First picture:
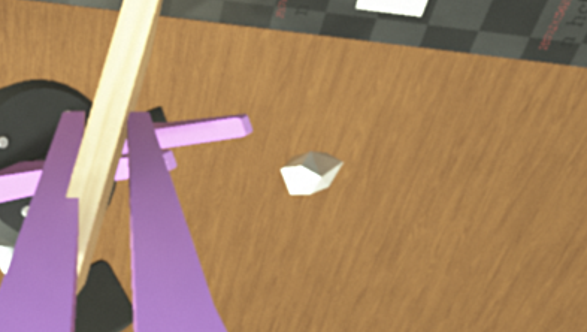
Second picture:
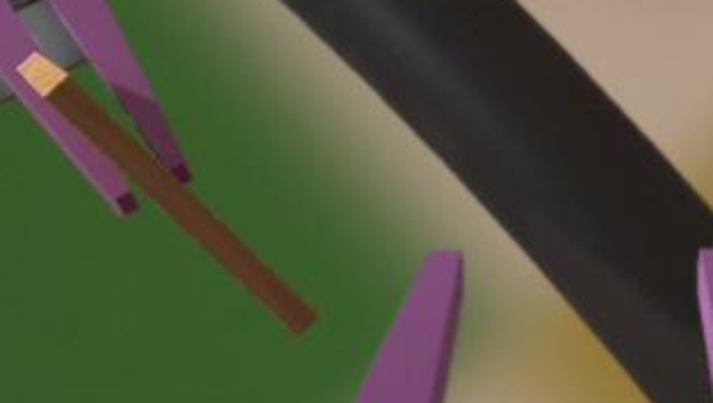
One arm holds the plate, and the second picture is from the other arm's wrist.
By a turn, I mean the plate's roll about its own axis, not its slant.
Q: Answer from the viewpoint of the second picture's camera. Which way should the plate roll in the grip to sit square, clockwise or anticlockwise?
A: clockwise
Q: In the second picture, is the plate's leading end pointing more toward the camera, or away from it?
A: toward
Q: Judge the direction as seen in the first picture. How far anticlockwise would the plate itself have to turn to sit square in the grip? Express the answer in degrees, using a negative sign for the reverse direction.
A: 16.2
